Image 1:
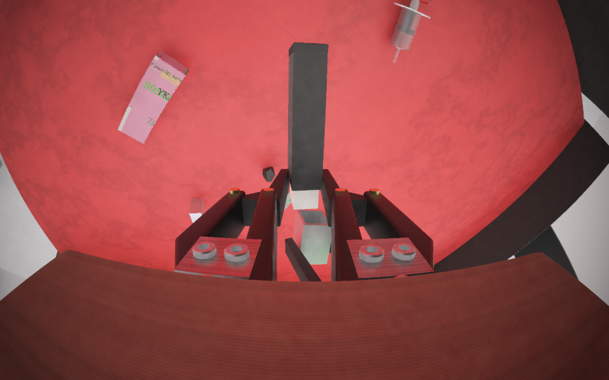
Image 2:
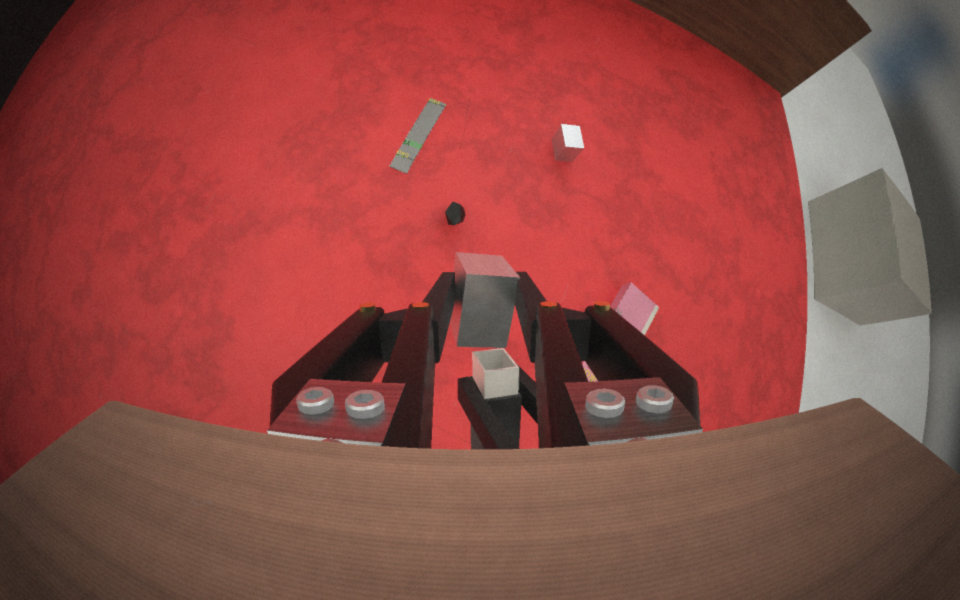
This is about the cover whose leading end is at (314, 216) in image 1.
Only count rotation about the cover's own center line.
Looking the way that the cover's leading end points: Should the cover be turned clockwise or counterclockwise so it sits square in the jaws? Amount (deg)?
Clockwise, 12°

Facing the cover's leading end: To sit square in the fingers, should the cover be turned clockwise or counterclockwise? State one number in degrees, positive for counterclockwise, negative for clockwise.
+12

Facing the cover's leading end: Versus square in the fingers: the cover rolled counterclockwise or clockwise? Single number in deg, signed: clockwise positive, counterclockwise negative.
+12

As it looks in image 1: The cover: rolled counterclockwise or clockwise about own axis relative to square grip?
Clockwise

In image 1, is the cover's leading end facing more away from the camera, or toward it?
Toward
